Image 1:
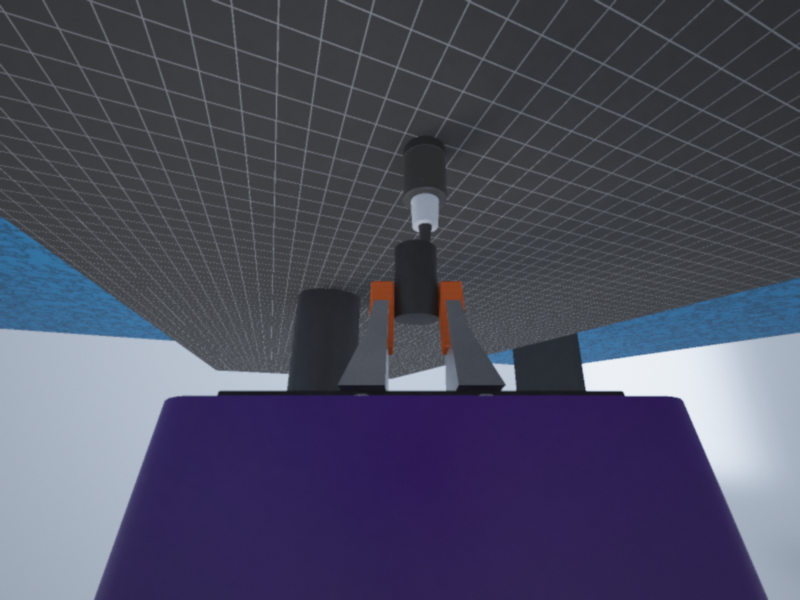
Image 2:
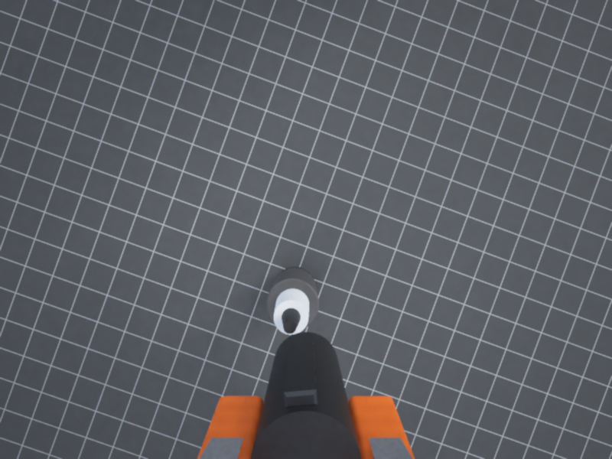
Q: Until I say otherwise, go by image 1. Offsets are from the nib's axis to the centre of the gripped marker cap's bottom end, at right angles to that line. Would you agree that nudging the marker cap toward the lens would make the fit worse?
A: Yes

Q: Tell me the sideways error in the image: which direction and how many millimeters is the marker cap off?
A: Left, 4.3 mm
